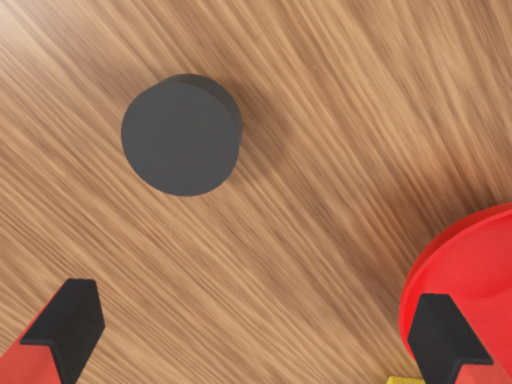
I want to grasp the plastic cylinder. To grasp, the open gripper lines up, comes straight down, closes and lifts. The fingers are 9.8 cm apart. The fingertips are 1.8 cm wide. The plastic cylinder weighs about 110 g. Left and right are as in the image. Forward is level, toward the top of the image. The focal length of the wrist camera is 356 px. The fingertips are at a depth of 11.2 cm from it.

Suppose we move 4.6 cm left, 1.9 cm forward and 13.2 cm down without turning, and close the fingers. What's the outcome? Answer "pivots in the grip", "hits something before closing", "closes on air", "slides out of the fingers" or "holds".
holds

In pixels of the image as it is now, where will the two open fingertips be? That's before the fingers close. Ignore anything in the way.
[111, 129] and [266, 134]

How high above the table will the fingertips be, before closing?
1.2 cm

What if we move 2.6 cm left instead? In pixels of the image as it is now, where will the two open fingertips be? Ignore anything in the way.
[20, 302] and [328, 315]

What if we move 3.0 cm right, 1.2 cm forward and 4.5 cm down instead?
[213, 206] and [451, 215]

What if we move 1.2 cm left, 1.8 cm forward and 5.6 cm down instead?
[121, 179] and [345, 187]

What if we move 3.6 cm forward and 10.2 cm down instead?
[169, 115] and [354, 121]

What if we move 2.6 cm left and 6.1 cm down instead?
[100, 210] and [308, 218]

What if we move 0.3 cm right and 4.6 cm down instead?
[152, 227] and [379, 236]
